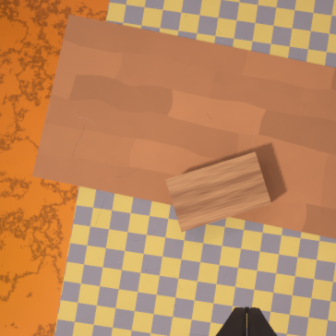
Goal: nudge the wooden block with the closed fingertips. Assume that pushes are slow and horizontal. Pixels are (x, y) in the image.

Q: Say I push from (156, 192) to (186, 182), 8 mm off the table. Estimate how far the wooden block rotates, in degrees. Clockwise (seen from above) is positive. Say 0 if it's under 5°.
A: 12
